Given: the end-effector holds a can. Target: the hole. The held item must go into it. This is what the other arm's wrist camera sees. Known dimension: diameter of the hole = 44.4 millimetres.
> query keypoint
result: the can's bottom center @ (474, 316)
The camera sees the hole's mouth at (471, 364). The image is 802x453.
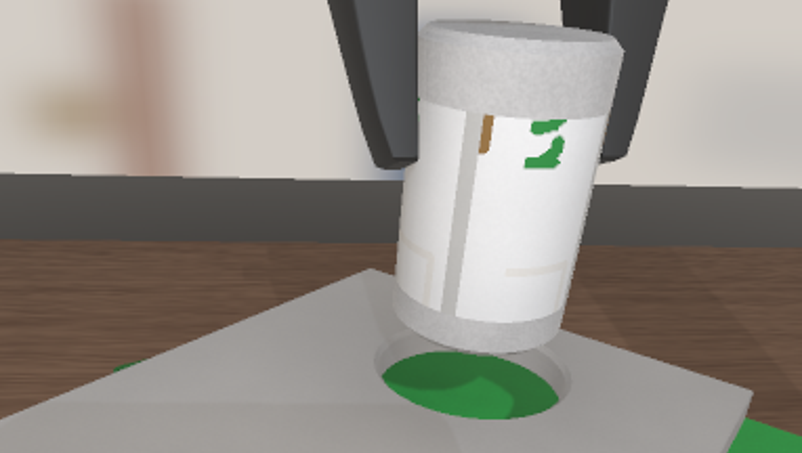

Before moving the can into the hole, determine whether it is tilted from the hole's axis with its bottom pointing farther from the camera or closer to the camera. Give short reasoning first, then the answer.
If it were straight, the can would be seen about 66° from end-on
It's seen about 62° from end-on
Its tail end leans 66 - 62 = 4° closer to the camera, so its bottom points farther from the camera
So: Farther

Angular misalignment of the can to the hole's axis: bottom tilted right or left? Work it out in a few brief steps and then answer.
Bottom at (474, 316)
50 mm back along its center line: (509, 95)
If it were straight, that would be at (501, 92)
The difference has a component of 8.6 px right
At about 5.08 px/mm, that's 8.6 / 5.08 = 1.7 mm
Its tail end leans asin(1.7 / 50) = 2° that way, so its bottom points left
So: Left

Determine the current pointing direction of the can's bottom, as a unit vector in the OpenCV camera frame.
[-0.06, 0.87, 0.48]

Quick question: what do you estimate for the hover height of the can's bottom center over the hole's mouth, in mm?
12.3 mm

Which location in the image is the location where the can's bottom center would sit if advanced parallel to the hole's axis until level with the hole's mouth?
(469, 362)
